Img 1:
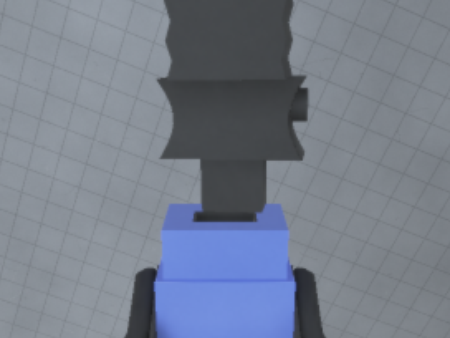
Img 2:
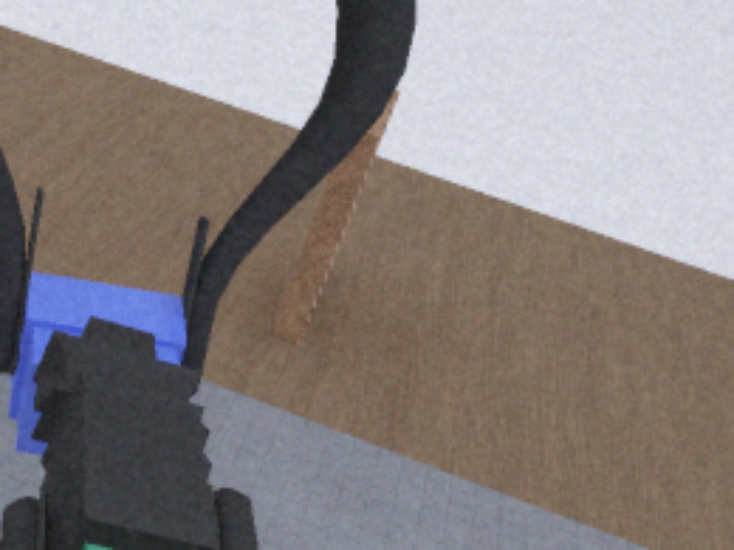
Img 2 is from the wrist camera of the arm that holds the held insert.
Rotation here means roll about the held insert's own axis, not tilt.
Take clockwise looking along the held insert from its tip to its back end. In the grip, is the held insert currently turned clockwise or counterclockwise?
Counterclockwise
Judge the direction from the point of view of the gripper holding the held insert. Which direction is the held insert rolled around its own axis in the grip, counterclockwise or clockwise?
Clockwise
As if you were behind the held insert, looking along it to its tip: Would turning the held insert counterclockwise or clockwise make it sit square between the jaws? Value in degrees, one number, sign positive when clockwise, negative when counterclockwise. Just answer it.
-23
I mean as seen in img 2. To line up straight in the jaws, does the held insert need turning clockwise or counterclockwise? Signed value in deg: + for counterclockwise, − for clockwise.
23
